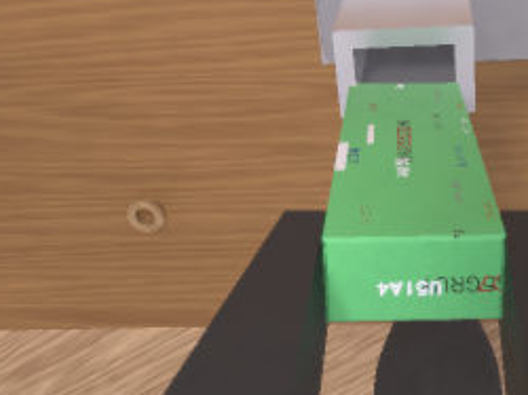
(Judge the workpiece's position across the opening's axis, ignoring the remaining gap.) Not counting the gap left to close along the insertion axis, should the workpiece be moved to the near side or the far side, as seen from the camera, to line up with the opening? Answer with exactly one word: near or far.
near

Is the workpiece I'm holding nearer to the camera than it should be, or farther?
It's farther than it should be.

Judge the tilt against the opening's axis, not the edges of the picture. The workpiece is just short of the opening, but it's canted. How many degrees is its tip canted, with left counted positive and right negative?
+2.0°

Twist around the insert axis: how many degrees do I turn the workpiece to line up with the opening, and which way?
2.8°, counterclockwise

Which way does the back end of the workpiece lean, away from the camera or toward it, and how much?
Toward the camera, 6.9 degrees.

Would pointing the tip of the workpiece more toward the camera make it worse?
No

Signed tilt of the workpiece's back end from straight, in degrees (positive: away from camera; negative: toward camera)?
-6.9°
